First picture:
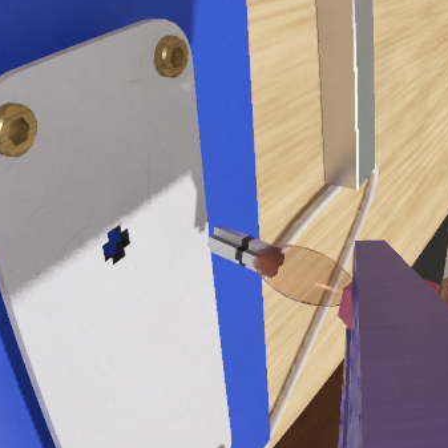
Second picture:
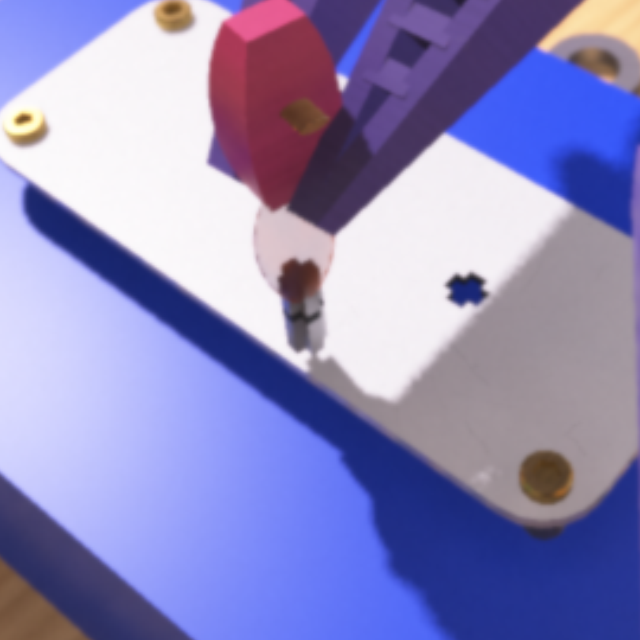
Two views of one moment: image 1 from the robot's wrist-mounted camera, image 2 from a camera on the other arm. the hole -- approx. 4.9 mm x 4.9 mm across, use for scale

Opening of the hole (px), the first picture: (116, 244)
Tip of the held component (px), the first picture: (216, 237)
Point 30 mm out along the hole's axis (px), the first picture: (319, 314)
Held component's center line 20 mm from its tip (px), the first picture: (326, 284)
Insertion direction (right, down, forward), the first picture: [-0.85, -0.17, 0.49]
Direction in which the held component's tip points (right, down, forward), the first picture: [-0.81, -0.25, 0.52]
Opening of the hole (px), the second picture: (466, 289)
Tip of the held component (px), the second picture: (308, 341)
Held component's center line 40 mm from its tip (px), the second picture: (270, 62)
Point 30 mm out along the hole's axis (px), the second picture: (463, 112)
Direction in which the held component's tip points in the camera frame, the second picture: [0.04, 0.76, 0.65]
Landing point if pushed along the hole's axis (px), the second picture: (310, 355)
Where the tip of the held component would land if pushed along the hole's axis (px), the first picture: (201, 233)
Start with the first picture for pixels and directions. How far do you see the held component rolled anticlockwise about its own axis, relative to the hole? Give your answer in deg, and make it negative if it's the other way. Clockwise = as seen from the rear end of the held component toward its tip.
-13
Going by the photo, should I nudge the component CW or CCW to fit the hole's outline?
Nudge it 13° CCW.
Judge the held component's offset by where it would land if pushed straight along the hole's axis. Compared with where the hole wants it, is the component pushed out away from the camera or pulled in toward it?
Pushed out
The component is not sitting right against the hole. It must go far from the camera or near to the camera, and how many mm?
Near to the camera, by 19 mm.
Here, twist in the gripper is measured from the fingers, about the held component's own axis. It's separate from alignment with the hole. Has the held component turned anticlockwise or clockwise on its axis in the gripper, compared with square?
Clockwise
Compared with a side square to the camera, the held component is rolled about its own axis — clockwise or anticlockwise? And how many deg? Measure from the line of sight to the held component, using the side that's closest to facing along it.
Anticlockwise, 29°
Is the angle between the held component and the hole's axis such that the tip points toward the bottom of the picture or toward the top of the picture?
Up
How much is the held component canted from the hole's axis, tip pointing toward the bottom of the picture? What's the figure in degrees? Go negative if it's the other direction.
-5
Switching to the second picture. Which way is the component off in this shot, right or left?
It's off to the left.
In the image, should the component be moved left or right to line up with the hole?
Right
